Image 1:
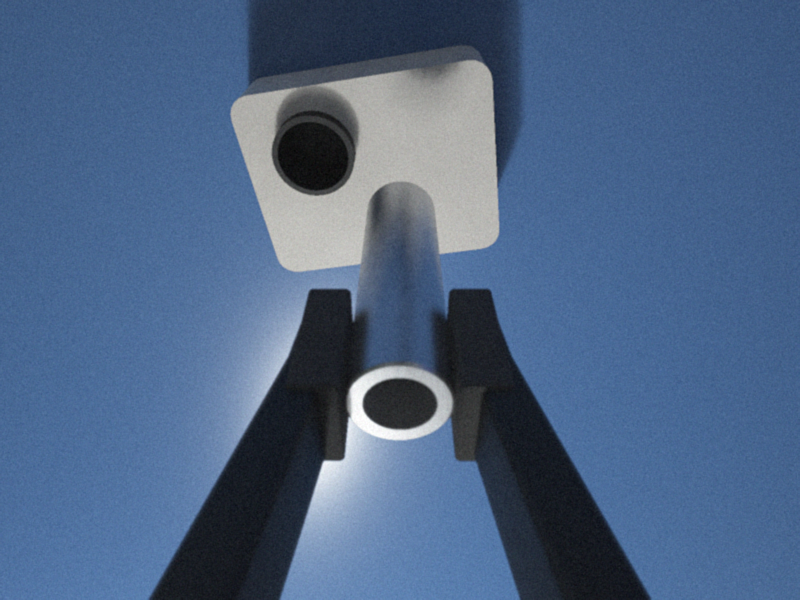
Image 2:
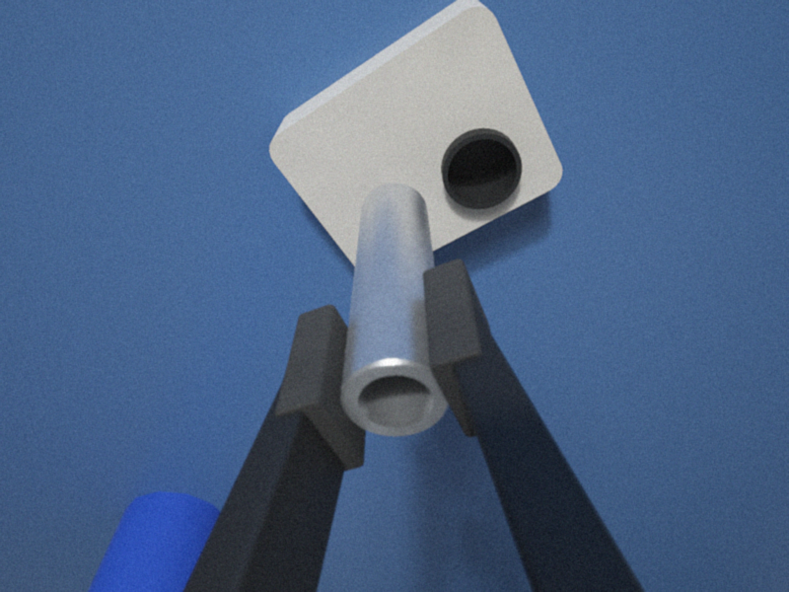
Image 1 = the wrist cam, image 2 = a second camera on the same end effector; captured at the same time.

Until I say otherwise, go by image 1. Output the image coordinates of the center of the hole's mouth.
(313, 157)
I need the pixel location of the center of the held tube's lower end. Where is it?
(400, 213)
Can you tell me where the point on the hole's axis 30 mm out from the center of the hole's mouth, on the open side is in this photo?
(300, 190)
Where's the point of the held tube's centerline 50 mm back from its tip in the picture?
(400, 296)
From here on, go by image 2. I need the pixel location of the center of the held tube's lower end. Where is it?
(394, 214)
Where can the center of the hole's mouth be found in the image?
(482, 173)
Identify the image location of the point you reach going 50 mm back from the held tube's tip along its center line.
(394, 295)
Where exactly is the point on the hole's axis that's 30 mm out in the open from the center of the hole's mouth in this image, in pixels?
(494, 206)
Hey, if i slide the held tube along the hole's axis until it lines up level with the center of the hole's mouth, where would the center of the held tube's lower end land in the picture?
(394, 183)
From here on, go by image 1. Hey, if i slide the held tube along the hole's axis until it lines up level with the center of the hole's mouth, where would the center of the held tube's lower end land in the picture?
(401, 181)
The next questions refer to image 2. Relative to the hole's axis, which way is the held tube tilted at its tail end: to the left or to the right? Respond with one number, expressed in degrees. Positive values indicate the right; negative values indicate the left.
0
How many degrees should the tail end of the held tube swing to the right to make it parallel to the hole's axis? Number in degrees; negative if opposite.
0
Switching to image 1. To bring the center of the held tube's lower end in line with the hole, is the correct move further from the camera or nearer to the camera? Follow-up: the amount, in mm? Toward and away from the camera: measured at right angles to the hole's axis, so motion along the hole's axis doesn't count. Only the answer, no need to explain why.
nearer, 2.3 mm
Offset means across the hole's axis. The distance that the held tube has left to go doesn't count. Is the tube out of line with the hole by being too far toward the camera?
No
